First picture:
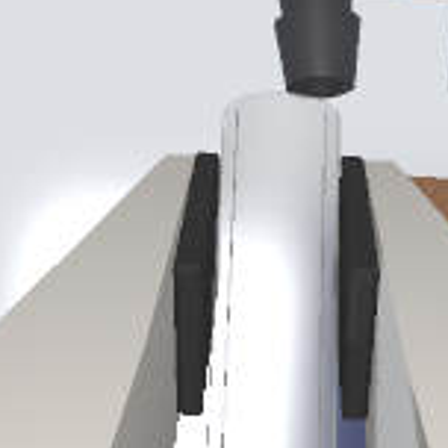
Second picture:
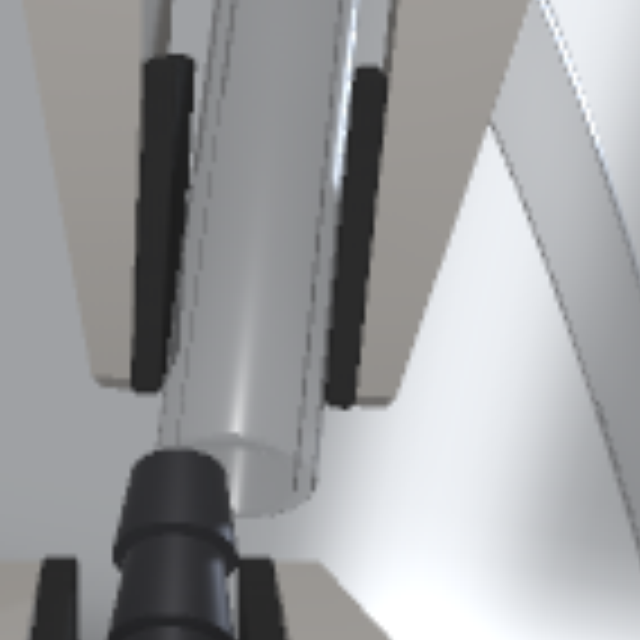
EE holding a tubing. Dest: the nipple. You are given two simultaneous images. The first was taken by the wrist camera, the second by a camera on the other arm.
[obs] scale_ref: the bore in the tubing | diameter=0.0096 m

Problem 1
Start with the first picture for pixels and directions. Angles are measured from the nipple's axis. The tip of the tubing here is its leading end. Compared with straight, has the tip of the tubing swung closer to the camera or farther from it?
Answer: farther
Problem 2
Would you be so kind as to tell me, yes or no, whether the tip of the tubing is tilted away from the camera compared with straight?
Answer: Yes
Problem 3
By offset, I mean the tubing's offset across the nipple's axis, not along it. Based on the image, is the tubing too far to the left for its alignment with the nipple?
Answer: Yes
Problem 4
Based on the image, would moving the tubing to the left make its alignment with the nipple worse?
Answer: Yes
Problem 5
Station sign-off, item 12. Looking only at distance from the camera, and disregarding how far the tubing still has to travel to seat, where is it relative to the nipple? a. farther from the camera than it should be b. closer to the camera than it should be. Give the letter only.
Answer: a
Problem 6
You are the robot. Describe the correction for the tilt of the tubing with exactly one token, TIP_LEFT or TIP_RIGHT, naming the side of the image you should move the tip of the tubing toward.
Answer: TIP_LEFT
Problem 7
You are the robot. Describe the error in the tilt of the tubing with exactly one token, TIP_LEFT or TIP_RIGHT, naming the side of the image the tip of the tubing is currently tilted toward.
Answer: TIP_RIGHT
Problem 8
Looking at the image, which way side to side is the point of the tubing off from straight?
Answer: Right
